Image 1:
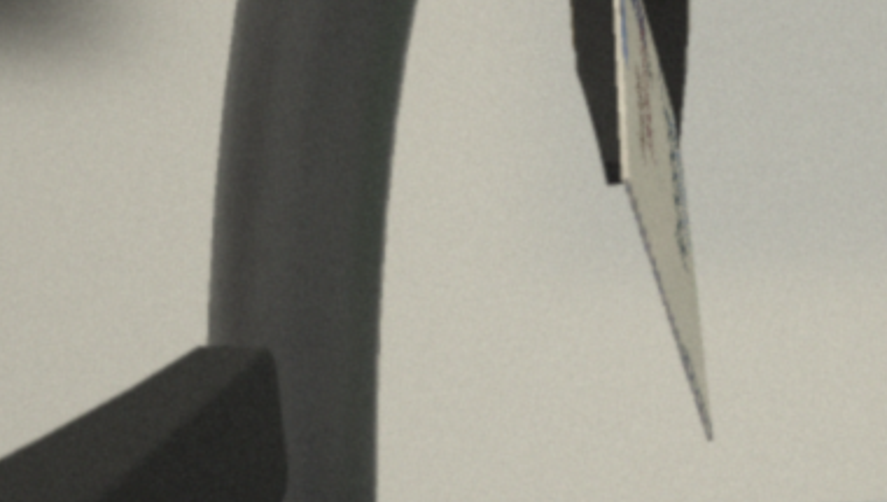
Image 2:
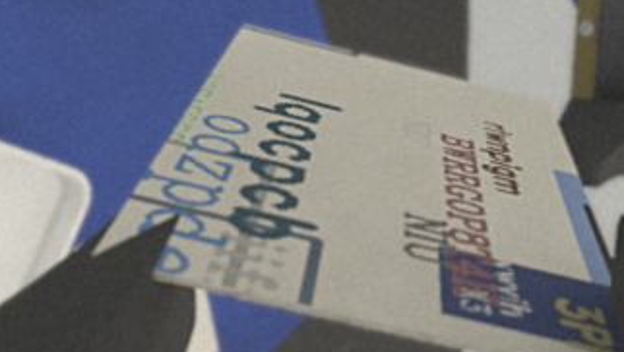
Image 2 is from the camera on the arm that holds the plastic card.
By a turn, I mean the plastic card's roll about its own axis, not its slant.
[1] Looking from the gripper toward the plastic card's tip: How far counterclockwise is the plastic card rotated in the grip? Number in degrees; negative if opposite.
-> -14
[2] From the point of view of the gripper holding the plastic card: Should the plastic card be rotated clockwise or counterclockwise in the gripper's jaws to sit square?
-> counterclockwise
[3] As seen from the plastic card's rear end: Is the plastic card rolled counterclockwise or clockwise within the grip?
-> clockwise
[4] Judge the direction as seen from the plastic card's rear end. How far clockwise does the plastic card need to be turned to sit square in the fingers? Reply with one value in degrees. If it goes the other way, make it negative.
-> -14
